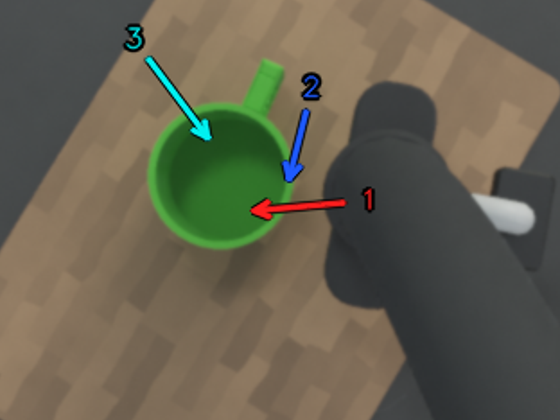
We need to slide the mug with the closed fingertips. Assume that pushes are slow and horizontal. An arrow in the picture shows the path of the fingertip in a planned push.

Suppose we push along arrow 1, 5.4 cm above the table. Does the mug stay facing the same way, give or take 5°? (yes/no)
no
